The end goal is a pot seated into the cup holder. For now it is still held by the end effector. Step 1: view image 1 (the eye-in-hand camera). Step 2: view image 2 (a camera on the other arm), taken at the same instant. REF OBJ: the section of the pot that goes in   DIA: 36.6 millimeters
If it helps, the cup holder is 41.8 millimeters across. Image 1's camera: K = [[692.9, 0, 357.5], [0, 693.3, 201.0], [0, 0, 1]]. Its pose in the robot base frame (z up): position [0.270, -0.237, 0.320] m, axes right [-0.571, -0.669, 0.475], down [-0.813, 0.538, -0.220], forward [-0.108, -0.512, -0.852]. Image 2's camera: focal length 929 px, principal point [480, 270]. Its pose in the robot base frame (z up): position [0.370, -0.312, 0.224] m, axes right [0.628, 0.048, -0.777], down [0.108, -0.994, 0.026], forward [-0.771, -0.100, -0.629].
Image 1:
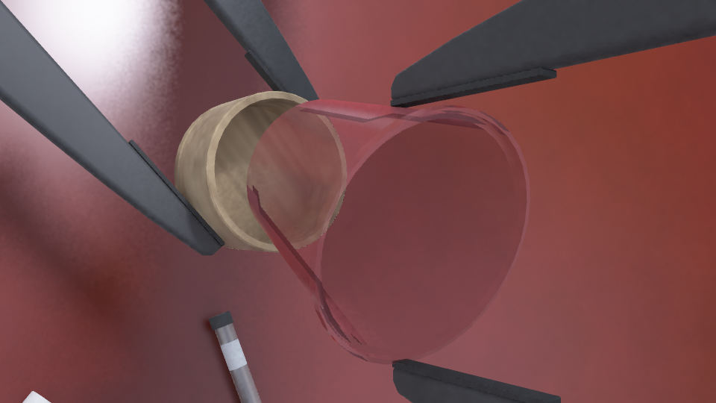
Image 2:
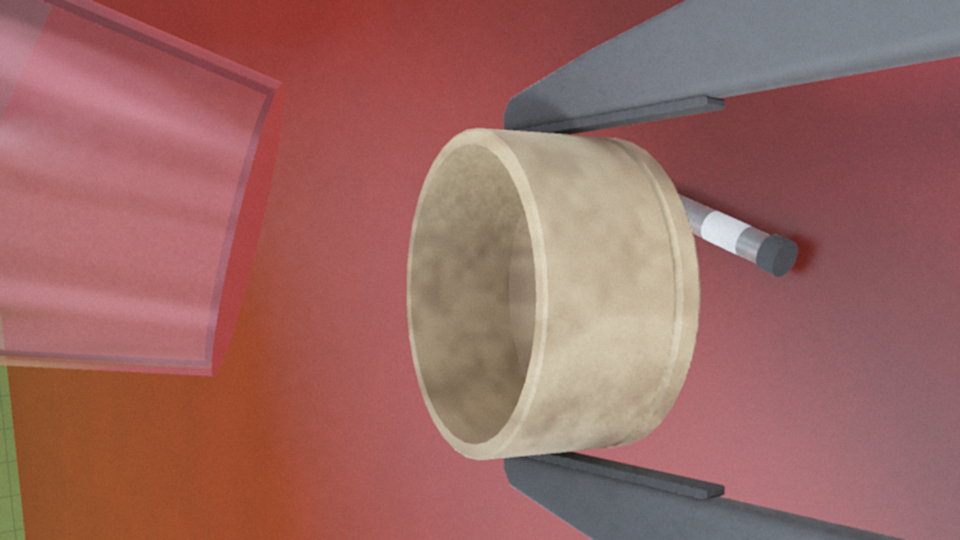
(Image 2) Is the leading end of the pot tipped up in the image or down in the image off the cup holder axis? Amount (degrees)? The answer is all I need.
13° down
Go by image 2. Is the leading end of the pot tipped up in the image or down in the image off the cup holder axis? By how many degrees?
13° down
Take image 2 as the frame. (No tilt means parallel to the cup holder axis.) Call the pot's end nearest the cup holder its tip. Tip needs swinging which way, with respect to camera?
Away from the camera.
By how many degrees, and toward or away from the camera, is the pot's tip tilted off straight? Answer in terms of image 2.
16 degrees, toward the camera.
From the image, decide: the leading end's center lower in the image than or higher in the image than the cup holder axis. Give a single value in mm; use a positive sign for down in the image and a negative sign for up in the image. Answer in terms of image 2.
-8
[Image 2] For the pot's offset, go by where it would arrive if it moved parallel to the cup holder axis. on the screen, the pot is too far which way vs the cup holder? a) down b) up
b
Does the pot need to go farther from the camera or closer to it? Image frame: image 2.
Farther from the camera, by 3 mm.
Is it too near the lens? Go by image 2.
Yes
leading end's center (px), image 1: [315, 174]
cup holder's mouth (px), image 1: [282, 171]
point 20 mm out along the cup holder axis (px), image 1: [321, 167]
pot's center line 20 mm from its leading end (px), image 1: [362, 200]
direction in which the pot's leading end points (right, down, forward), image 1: [-0.56, -0.33, 0.76]
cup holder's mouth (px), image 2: [464, 293]
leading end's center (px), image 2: [250, 229]
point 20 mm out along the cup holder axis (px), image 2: [325, 295]
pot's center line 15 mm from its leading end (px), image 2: [125, 200]
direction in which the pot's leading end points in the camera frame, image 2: [0.96, 0.23, 0.16]
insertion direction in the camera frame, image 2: [0.90, 0.00, 0.43]
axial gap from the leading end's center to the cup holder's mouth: 30 mm
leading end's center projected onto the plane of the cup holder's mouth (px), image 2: [474, 233]
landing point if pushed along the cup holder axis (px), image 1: [255, 179]
